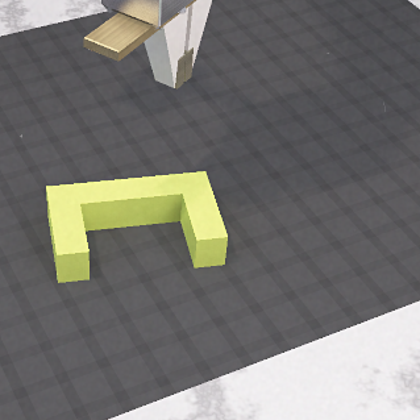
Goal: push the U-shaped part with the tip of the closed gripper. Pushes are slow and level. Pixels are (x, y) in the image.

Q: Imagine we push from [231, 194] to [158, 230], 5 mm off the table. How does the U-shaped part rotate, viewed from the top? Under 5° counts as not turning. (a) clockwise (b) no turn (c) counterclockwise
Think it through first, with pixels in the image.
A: In the image, it goes mostly left.
The center of mass is at [132, 217]. Projected to the push's height, it's at [132, 223].
The push's line passes below the center of mass.
Pushing left, below the center of mass, turns it clockwise.
Answer: a
